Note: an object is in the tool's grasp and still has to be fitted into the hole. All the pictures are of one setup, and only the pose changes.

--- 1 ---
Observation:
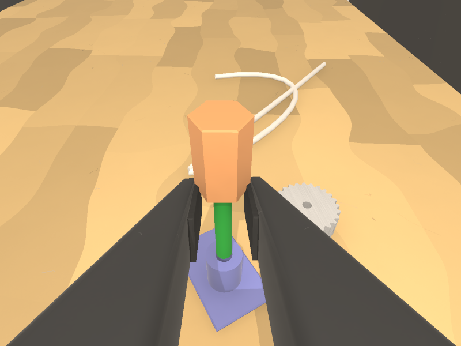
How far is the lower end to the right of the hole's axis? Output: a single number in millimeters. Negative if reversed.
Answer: 0.0

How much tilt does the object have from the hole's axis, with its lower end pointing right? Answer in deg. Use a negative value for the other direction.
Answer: 0

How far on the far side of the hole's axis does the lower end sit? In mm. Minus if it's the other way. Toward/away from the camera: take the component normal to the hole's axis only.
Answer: 0.0
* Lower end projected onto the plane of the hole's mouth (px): x=224, y=254
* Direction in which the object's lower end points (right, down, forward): [0.00, 0.74, 0.67]
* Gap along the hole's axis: 2.1 mm

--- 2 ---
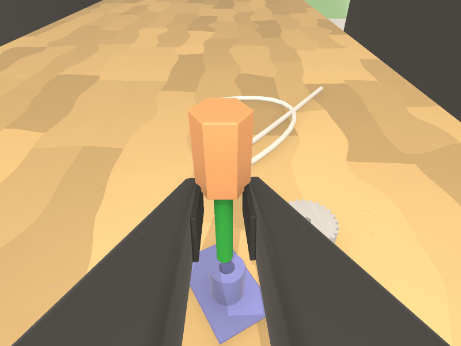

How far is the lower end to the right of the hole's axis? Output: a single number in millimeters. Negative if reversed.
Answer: -1.0

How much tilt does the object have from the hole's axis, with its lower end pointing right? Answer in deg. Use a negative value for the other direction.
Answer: 0

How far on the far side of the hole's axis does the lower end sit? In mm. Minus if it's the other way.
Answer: -1.7
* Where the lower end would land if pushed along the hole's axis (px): x=224, y=269
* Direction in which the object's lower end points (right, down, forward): [0.00, 0.79, 0.62]
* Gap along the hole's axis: 11.1 mm

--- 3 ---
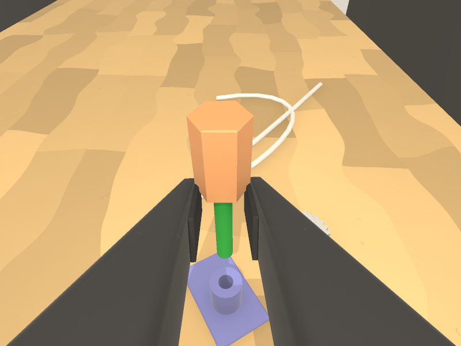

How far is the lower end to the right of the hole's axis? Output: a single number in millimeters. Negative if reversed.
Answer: -0.1

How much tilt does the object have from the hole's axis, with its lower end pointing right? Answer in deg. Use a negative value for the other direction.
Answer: 0

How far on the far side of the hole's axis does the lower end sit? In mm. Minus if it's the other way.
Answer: 0.0
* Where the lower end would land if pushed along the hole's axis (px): x=225, y=281
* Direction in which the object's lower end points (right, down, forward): [0.01, 0.74, 0.67]
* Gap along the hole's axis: 29.1 mm

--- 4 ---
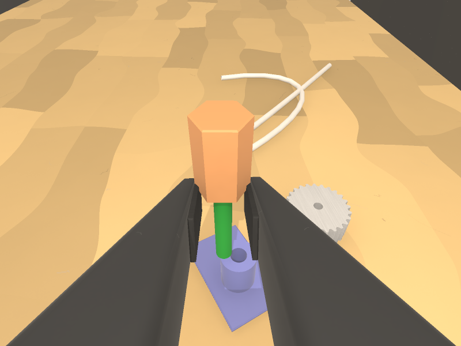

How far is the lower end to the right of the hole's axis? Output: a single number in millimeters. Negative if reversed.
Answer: -7.2

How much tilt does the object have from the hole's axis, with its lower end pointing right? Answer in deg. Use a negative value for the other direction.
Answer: 0

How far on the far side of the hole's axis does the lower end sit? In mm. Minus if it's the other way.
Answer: -0.6
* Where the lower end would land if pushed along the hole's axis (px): x=224, y=256
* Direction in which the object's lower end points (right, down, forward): [0.00, 0.74, 0.67]
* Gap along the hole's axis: 3.7 mm

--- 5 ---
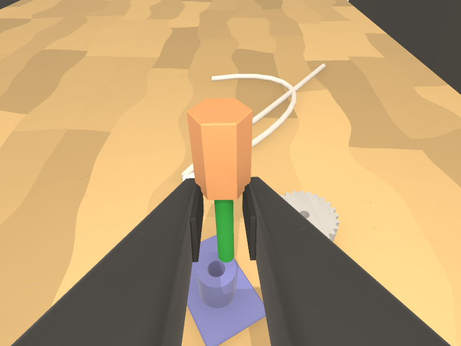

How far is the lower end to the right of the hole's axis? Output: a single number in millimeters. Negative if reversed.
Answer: 4.8

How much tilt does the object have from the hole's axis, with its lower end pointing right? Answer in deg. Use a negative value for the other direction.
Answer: 1

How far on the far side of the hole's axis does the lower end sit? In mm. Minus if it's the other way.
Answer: 6.2
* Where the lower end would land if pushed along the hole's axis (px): x=226, y=256
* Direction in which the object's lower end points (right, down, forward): [0.02, 0.78, 0.62]
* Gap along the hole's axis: 0.7 mm

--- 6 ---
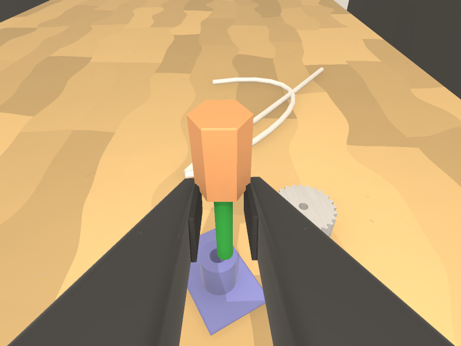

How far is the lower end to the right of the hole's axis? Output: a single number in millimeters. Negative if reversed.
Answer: 3.4

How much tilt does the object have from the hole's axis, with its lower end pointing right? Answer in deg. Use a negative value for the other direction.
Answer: 0

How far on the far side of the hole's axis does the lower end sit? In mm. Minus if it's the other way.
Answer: 1.0
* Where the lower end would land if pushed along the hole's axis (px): x=225, y=253
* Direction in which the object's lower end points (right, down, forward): [0.01, 0.75, 0.66]
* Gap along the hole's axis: 0.2 mm

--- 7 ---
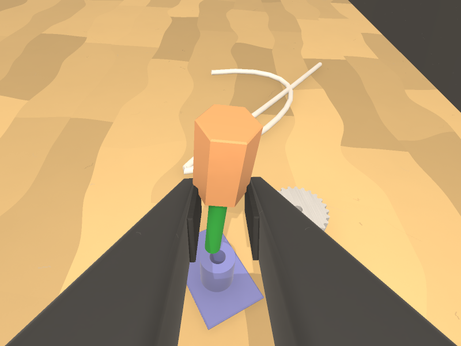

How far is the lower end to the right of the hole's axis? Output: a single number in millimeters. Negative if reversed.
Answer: -2.7

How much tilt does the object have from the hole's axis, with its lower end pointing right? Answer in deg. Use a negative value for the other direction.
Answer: -3

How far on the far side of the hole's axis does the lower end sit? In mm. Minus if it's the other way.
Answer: 0.7
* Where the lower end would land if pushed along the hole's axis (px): x=212, y=255
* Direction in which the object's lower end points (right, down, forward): [-0.11, 0.68, 0.73]
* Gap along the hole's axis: 8.1 mm

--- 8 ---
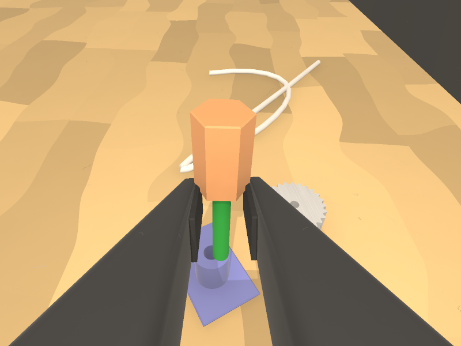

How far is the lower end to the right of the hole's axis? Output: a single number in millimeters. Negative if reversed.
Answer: 4.4

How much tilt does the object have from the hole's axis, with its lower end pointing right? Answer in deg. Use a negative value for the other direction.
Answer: -1

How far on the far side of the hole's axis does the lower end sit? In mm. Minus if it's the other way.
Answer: -4.6
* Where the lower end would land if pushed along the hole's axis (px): x=220, y=260
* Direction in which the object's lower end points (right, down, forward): [-0.03, 0.76, 0.64]
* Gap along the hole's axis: 5.6 mm
